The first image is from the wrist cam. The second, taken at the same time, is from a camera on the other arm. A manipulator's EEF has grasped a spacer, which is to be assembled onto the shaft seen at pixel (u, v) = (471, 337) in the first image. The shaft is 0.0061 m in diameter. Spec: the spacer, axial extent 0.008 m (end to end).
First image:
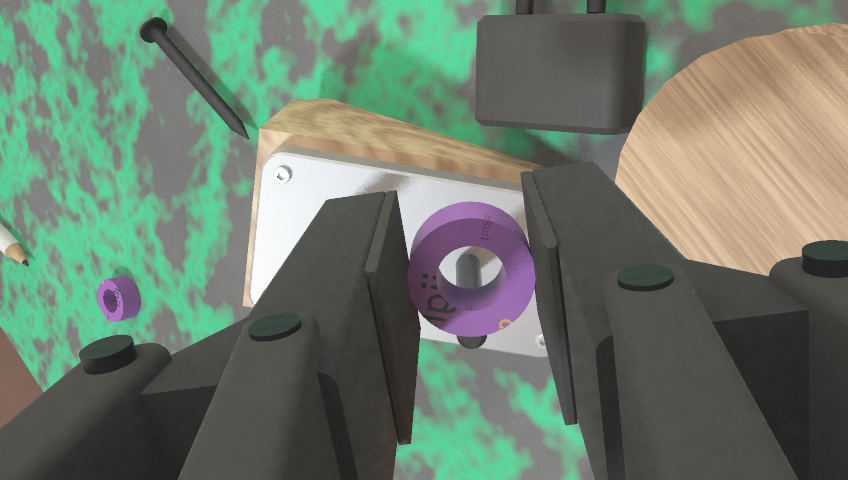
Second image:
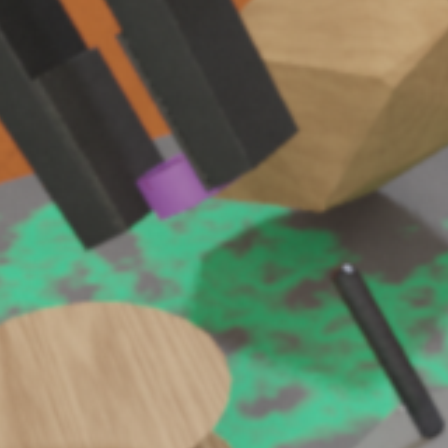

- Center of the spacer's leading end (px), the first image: [470, 258]
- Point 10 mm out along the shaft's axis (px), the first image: [473, 361]
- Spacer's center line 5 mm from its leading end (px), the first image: [470, 270]
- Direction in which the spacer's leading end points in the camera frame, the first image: [0.03, -0.33, 0.94]
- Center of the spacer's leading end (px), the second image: [201, 196]
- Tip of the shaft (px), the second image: [340, 266]
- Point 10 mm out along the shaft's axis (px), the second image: [316, 225]
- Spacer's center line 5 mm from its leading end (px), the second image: [188, 173]
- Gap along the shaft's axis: 29.1 mm
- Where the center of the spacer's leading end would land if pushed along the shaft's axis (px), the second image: [278, 327]
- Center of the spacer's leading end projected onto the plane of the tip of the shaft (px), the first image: [466, 204]
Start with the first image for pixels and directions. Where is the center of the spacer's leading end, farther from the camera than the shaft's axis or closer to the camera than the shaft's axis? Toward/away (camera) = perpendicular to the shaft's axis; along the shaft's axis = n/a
Closer
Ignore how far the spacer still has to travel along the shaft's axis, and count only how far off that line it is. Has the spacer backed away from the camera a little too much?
No
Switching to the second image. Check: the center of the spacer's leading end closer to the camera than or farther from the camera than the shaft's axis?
Closer
